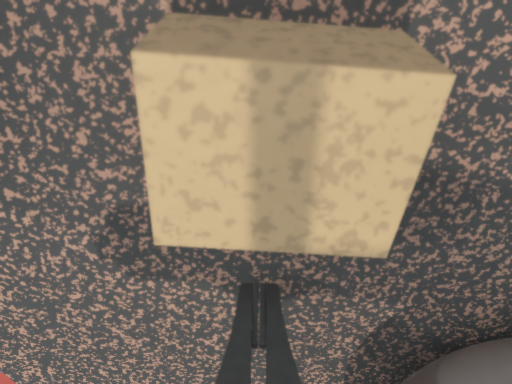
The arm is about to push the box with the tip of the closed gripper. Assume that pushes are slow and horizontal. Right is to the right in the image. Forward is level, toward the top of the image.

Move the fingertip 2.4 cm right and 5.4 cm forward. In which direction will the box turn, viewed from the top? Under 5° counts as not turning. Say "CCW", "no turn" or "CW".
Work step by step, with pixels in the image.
The push goes from [259, 285] to [345, 161].
In the image, it goes mostly up.
The center of mass is at [278, 137]. Projected to the push's height, it's at [277, 127].
The push's line passes right of the center of mass.
Pushing up, right of the center of mass, turns it counterclockwise.
Answer: CCW

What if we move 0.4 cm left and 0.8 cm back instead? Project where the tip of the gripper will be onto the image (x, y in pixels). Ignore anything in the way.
[248, 299]

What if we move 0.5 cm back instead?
[257, 294]

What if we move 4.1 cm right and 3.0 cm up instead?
[392, 365]

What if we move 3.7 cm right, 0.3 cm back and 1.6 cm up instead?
[368, 328]

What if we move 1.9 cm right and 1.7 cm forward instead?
[316, 253]
